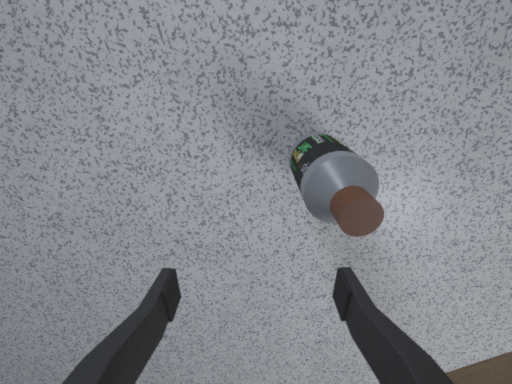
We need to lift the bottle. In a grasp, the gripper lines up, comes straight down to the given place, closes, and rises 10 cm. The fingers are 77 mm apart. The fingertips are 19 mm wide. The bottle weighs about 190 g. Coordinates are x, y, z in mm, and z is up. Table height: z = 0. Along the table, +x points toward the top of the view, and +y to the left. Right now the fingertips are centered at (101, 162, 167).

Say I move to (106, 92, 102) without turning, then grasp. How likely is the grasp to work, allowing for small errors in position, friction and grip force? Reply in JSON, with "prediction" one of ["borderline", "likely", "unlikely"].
{"prediction": "likely"}

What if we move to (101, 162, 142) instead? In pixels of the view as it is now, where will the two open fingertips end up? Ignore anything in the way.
(191, 249) and (321, 249)

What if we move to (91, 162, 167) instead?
(181, 296) and (331, 296)

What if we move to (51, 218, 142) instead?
(117, 308) and (230, 308)
